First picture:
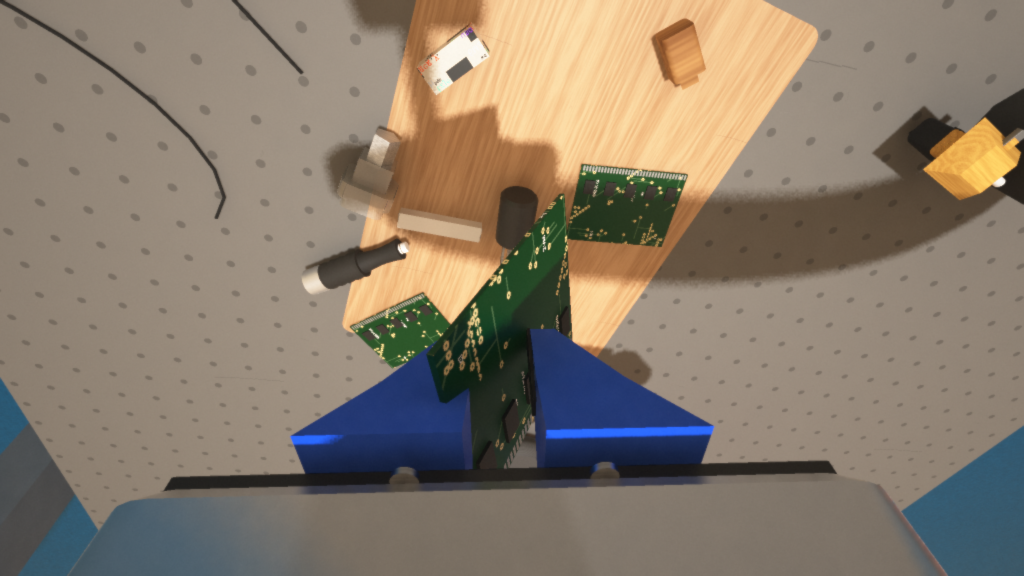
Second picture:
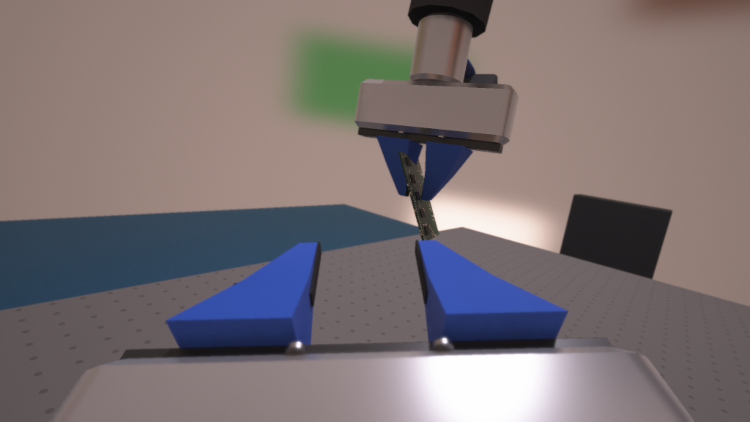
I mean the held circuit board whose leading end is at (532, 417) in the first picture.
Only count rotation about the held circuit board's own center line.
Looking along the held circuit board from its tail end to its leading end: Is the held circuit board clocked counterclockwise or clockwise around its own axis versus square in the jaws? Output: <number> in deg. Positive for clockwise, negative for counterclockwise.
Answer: 26
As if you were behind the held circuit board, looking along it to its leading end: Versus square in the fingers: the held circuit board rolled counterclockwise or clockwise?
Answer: clockwise
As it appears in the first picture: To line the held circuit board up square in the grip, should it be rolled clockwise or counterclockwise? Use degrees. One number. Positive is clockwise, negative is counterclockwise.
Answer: -26
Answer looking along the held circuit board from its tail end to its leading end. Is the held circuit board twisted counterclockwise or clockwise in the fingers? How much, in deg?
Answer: 26° clockwise
